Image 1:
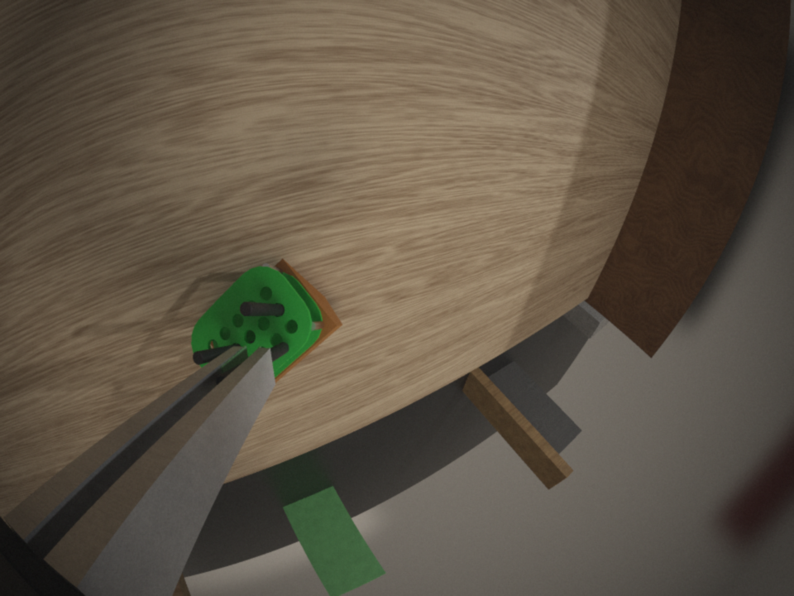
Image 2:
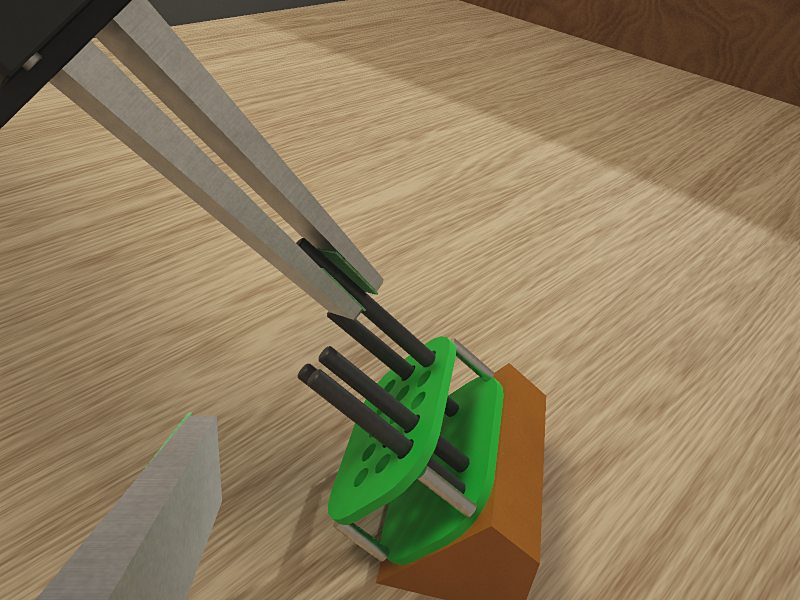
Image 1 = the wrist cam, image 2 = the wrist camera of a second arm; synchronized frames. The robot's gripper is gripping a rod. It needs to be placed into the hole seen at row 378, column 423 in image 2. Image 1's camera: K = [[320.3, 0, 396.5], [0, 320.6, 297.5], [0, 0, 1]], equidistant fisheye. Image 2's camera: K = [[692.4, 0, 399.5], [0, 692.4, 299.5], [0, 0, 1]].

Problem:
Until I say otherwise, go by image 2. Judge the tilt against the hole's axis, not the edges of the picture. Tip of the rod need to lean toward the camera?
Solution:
Yes
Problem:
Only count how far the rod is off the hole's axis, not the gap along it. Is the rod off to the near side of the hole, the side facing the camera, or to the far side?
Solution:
near
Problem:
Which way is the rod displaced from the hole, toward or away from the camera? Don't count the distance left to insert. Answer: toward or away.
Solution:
toward
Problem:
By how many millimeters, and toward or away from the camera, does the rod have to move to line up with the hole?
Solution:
2.1 mm away from the camera.
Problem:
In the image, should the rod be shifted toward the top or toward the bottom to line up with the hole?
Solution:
Toward the bottom
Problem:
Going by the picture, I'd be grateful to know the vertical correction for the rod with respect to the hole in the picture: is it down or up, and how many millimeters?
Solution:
Down, 6.2 mm
